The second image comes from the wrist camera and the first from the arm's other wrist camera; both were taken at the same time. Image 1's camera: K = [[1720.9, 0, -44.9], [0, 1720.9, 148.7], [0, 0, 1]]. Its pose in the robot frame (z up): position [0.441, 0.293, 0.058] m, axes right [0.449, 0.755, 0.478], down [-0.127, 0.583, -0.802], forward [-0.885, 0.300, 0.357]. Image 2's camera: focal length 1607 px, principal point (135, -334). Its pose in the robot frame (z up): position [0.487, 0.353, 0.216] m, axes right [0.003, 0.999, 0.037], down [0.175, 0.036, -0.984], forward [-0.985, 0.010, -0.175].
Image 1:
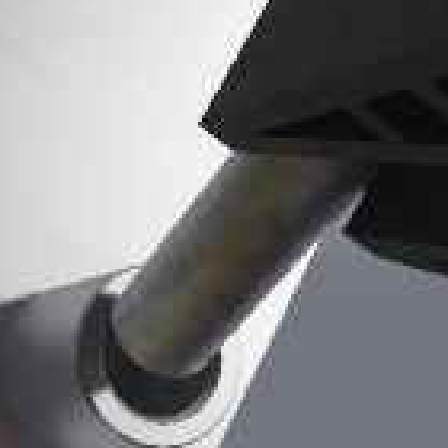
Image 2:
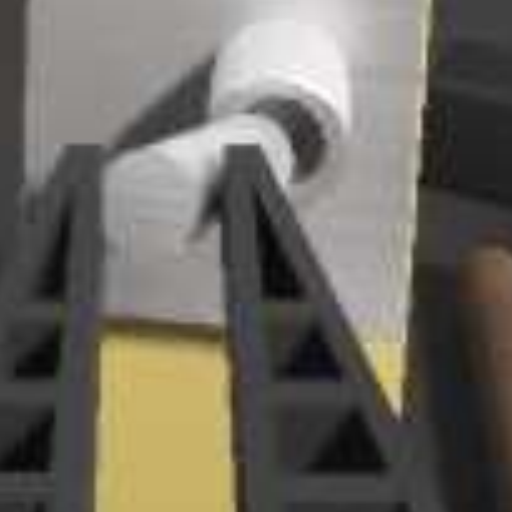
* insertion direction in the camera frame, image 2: [0.11, -0.17, 0.98]
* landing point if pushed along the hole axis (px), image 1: (139, 333)

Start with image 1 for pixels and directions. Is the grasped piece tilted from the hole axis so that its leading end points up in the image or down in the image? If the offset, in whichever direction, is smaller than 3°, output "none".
down

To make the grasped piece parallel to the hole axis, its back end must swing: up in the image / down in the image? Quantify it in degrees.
23° down

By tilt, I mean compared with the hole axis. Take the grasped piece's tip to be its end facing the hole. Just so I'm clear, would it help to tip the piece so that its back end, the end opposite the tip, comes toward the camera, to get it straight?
Yes
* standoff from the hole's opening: 5.1 mm

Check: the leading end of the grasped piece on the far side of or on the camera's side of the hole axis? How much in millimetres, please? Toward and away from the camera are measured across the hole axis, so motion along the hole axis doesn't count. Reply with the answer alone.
2.0 mm to the camera's side

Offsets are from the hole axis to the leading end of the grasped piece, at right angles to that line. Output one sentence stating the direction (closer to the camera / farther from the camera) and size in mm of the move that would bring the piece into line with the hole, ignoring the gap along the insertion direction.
Move it 2.0 mm farther from the camera.
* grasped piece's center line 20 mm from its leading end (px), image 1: (250, 225)
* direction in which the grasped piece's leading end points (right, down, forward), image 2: [0.30, 0.18, 0.94]
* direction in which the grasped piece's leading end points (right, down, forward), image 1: [-0.32, 0.56, 0.76]
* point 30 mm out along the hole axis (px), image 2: (270, 265)
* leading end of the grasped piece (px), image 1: (162, 329)
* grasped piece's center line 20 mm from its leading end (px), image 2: (211, 175)
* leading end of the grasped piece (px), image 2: (251, 157)
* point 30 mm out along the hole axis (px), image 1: (319, 327)
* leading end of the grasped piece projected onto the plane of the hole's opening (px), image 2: (252, 139)
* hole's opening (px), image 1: (161, 355)
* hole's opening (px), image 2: (276, 145)

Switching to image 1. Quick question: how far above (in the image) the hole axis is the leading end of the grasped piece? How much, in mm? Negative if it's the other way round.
2.6

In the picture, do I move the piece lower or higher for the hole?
Move it lower in the picture.

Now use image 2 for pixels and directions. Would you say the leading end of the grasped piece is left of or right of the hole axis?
left

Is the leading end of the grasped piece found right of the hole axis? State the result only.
no

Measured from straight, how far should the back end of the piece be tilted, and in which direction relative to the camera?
20°, away from the camera
